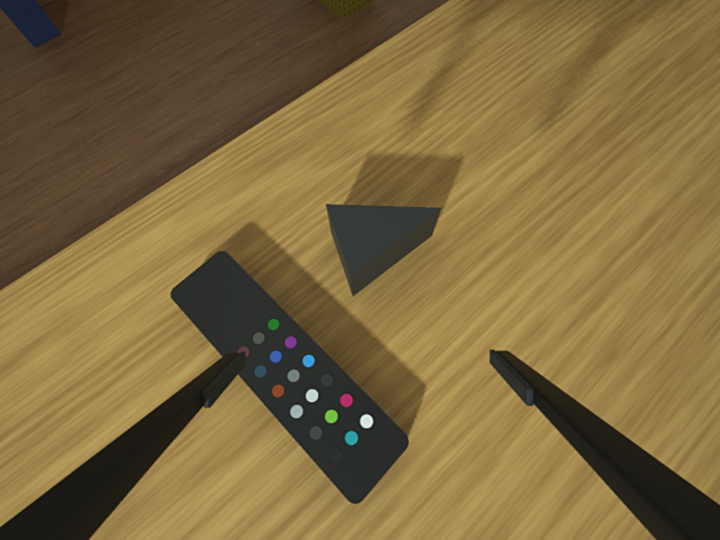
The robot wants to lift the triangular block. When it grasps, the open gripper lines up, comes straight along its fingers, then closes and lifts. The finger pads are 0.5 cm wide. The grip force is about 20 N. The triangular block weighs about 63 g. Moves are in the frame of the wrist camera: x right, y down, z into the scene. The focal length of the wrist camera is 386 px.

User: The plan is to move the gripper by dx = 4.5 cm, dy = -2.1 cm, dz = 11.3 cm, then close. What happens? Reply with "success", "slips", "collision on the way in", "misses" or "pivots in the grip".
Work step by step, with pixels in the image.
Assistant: Open fingertips: (365, 287) and (500, 285)
Their height above the table: 1.1 cm
Way in: a finger hits the triangular block at (354, 285).
Answer: collision on the way in

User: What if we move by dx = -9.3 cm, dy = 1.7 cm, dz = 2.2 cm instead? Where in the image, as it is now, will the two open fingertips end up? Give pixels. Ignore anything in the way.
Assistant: (43, 386) and (251, 385)

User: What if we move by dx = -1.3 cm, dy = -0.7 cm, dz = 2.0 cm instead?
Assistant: (230, 330) and (442, 328)

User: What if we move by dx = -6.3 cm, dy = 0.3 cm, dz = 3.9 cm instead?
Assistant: (135, 345) and (325, 344)

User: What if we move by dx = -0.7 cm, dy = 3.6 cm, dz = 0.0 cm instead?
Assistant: (227, 454) and (470, 453)

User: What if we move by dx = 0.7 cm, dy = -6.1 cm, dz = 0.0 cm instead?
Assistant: (266, 192) and (509, 188)

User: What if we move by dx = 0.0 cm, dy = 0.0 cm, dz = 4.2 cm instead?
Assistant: (271, 337) and (458, 336)

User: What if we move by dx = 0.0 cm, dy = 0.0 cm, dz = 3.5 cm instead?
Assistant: (268, 340) and (463, 338)

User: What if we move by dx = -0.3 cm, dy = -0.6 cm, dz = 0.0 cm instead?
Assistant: (236, 342) and (479, 339)
